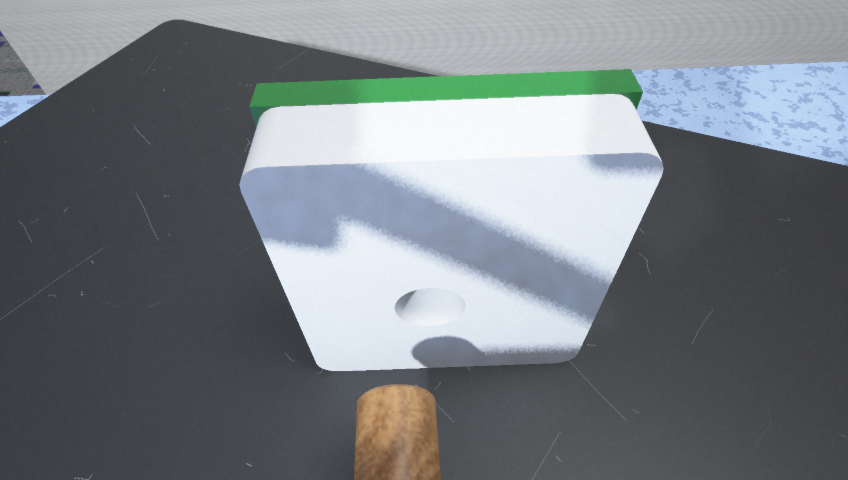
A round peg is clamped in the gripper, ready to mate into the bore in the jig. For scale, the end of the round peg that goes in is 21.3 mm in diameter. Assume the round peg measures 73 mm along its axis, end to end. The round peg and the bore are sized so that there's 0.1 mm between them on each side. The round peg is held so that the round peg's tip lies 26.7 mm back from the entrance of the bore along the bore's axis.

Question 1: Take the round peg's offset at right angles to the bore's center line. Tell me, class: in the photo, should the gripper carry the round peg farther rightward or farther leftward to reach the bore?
It should carry it farther rightward.
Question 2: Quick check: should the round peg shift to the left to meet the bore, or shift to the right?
It should shift to the right.
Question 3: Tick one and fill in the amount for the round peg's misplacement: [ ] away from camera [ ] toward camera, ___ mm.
Away from camera, 3.4 mm
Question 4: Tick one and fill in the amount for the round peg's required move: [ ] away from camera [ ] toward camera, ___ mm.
Toward camera, 3.4 mm
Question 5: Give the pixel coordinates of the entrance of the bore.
(430, 307)
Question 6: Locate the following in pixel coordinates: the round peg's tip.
(396, 398)
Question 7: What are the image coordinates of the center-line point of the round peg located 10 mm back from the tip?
(396, 436)
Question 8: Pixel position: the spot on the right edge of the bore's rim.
(465, 307)
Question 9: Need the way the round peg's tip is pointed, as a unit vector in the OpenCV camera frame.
[-0.05, -0.77, 0.64]
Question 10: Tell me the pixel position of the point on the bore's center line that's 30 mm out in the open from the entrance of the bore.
(434, 405)
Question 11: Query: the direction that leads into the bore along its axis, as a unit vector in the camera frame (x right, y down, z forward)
[-0.03, -0.77, 0.64]
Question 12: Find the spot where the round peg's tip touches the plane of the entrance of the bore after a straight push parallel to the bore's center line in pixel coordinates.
(397, 314)
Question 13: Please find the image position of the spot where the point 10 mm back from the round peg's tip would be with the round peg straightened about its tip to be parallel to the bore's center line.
(396, 436)
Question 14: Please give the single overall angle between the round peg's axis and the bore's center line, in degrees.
1
